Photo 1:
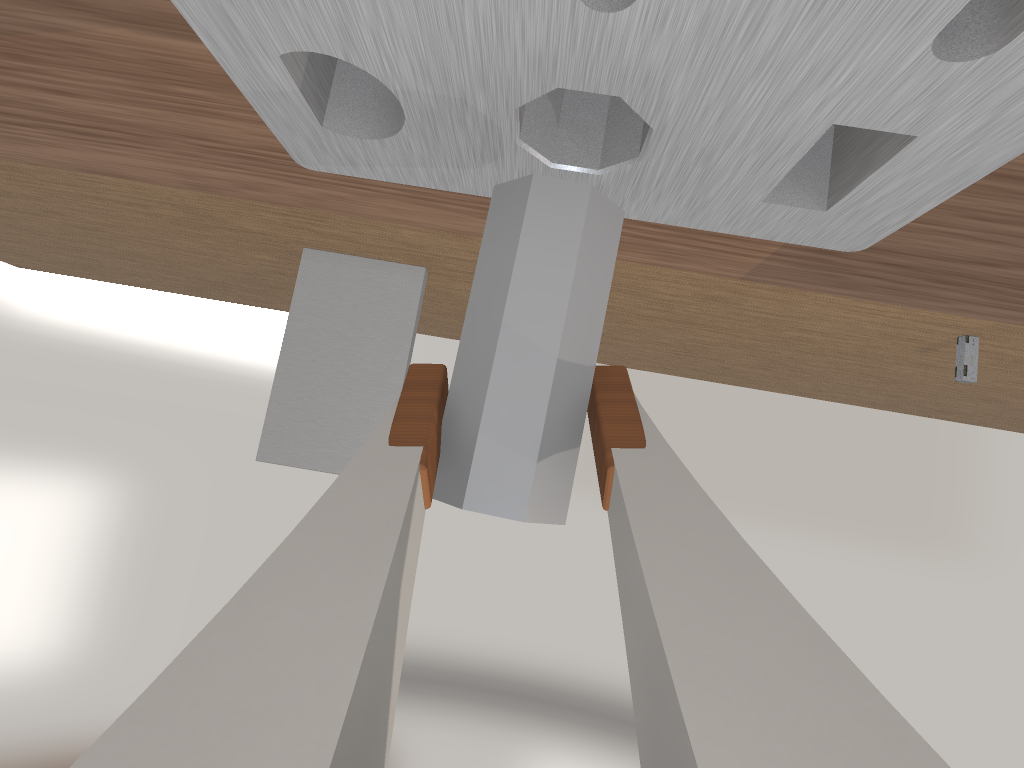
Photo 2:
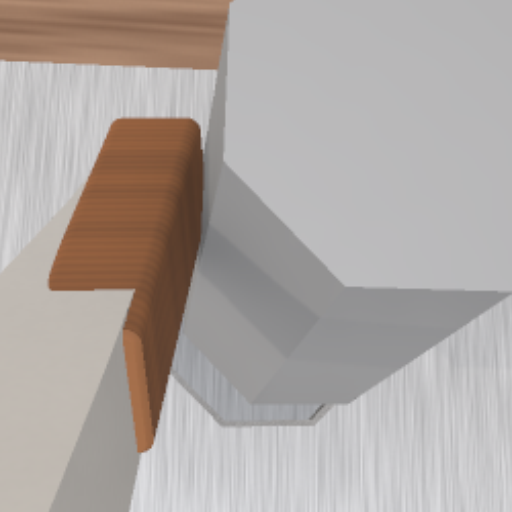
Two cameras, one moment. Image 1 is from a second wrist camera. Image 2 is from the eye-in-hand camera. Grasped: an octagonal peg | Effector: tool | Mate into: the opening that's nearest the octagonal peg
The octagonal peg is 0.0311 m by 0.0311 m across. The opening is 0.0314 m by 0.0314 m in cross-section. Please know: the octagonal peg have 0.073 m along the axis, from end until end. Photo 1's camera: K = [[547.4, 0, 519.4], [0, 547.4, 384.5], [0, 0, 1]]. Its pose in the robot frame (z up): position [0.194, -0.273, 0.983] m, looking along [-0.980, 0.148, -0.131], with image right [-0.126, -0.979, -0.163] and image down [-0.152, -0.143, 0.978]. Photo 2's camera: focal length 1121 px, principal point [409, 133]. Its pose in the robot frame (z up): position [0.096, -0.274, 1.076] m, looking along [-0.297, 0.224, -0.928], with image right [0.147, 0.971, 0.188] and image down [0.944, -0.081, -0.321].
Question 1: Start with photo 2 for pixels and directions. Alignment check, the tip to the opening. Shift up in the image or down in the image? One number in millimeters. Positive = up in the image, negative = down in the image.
-0.2
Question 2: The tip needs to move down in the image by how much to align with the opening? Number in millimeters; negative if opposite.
+0.2
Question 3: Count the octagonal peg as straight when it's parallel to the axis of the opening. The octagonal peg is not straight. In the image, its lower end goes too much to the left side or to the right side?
left
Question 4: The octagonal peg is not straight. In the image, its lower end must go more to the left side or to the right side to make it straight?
right
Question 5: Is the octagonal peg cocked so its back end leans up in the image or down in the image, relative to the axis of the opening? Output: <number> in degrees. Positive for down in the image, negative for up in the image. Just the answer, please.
-1
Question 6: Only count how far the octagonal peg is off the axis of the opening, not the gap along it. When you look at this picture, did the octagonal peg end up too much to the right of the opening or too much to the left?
right
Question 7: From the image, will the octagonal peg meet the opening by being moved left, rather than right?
Yes
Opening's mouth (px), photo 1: [580, 136]
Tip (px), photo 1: [557, 210]
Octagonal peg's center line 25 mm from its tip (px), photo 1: [537, 308]
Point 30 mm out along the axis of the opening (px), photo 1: [562, 250]
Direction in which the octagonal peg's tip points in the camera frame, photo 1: [0.20, -0.97, 0.11]
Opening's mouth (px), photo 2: [269, 314]
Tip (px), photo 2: [300, 289]
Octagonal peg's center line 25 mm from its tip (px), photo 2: [329, 244]
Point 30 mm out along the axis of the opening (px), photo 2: [286, 275]
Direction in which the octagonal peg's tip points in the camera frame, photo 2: [-0.22, 0.34, 0.91]
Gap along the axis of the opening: 20.0 mm
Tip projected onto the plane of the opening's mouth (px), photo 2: [288, 314]
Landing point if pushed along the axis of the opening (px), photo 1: [569, 135]
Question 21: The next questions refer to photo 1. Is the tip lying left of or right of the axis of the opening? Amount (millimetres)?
2.8 mm left
